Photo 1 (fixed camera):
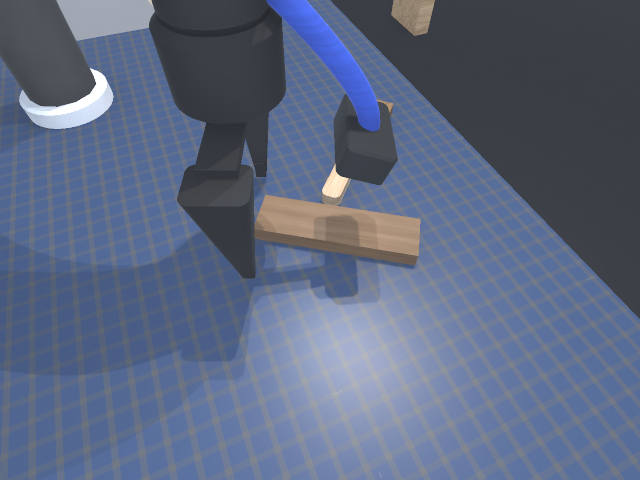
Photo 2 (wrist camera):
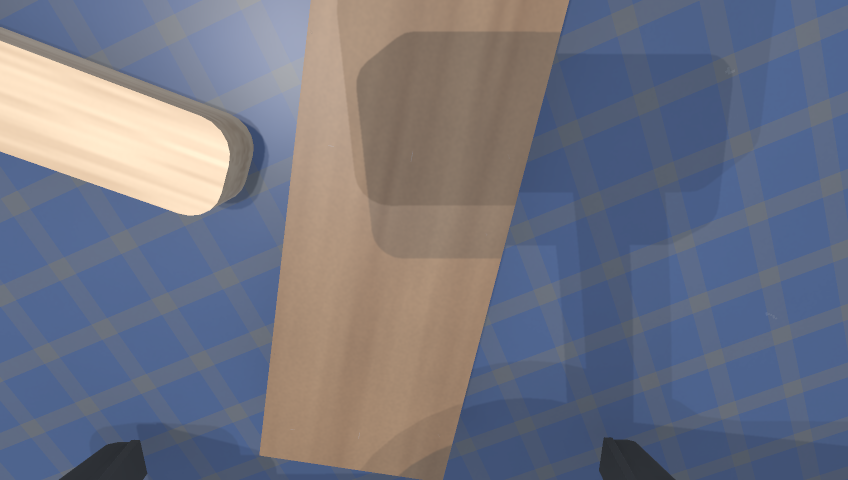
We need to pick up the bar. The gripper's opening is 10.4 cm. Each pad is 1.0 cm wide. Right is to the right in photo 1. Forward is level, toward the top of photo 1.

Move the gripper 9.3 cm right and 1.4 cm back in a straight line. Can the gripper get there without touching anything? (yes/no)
no
